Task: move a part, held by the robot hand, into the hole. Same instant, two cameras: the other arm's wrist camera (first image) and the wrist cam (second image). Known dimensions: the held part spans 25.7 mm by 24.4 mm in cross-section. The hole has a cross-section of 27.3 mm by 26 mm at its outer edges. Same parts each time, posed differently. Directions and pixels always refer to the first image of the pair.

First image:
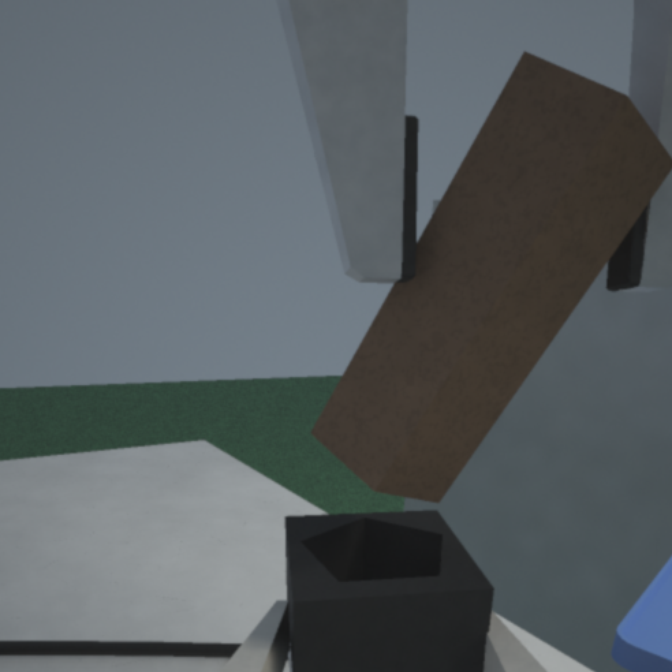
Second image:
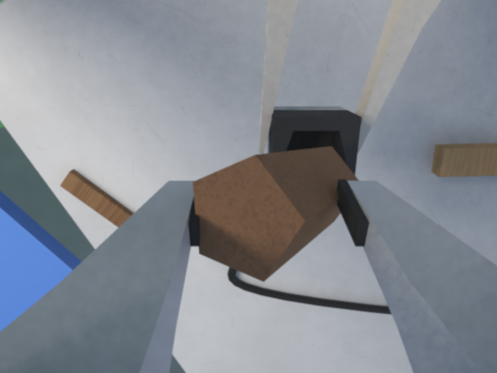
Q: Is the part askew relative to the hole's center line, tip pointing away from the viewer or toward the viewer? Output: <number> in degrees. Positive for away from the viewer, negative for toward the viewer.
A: 5
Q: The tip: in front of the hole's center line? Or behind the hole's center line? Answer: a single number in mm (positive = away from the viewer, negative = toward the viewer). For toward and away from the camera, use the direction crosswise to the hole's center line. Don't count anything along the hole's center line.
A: 4.1
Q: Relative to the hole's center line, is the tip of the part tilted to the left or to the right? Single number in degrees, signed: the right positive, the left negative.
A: -28
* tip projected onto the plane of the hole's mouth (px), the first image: [374, 538]

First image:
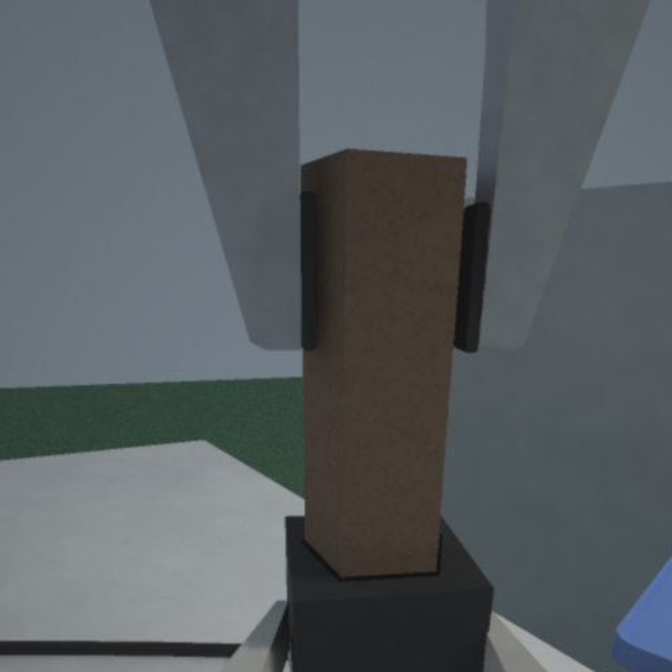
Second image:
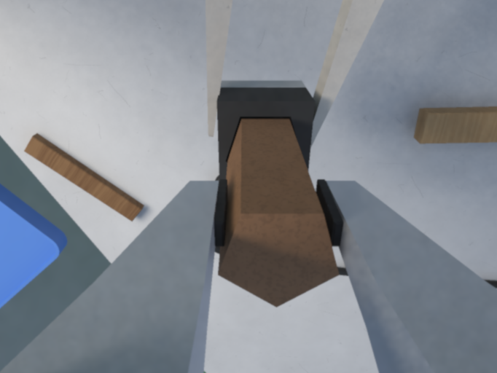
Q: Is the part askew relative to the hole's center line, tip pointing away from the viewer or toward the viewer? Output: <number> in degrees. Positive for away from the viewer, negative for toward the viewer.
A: 0
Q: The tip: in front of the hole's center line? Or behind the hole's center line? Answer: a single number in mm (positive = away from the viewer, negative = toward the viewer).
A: 0.0
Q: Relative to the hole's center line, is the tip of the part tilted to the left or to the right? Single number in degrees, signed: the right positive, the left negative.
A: 0
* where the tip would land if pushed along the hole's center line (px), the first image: [377, 548]

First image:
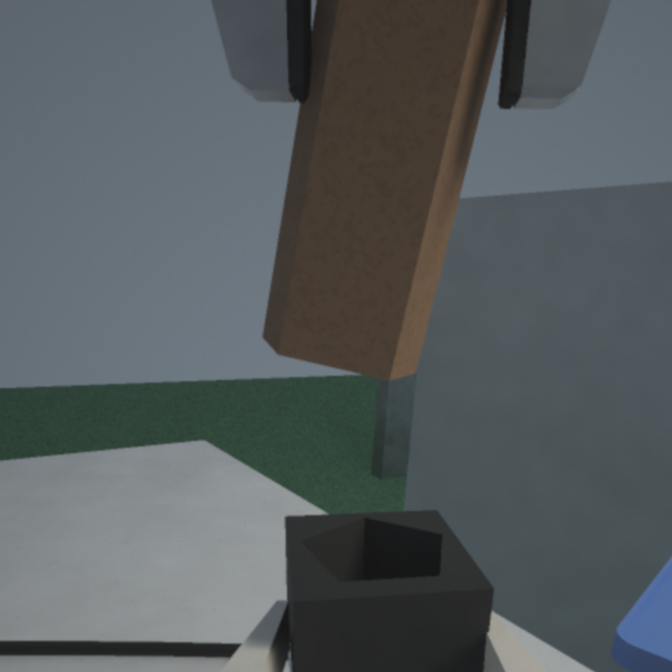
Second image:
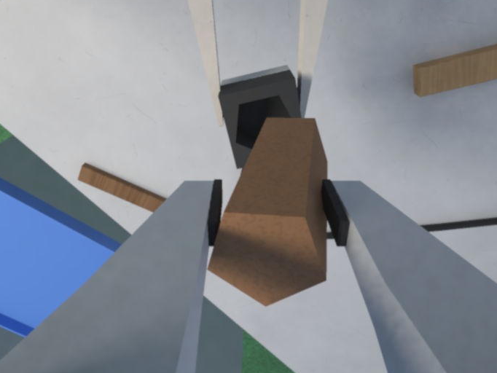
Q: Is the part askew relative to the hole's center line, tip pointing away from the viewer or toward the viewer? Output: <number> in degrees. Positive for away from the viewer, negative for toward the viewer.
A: -1
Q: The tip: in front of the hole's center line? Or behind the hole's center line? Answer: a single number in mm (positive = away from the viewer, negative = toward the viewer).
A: -2.4
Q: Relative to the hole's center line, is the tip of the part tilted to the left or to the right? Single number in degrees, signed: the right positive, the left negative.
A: -11
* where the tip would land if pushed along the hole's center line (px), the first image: [336, 553]

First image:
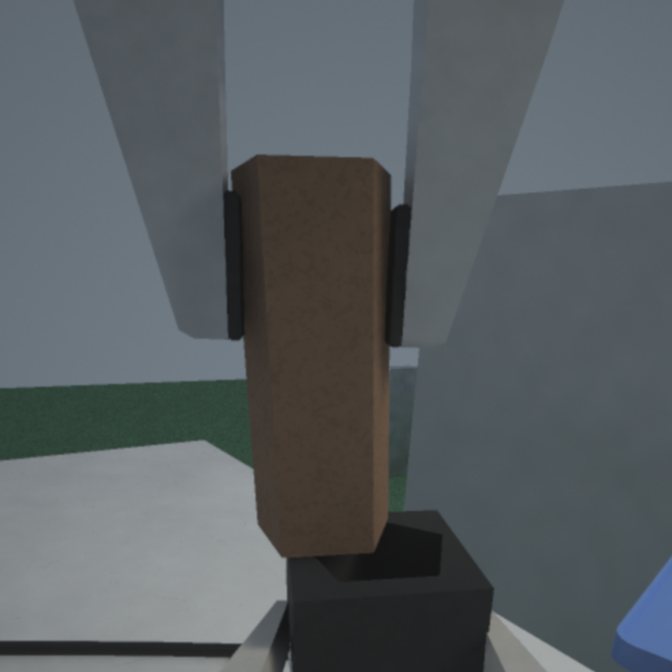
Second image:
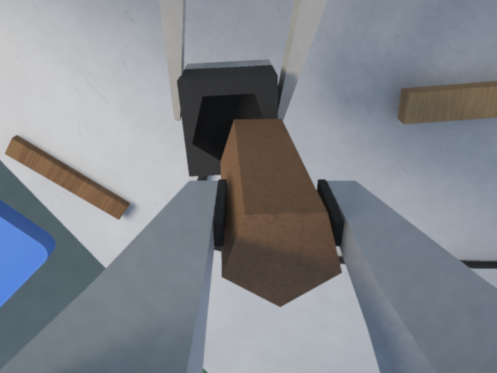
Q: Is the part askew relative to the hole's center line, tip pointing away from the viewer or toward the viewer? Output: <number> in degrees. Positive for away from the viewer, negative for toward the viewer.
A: 0
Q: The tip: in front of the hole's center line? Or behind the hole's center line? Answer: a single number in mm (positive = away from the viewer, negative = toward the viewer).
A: 6.3
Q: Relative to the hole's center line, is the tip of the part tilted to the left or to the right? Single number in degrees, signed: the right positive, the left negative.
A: 2
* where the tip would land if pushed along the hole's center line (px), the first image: [324, 532]
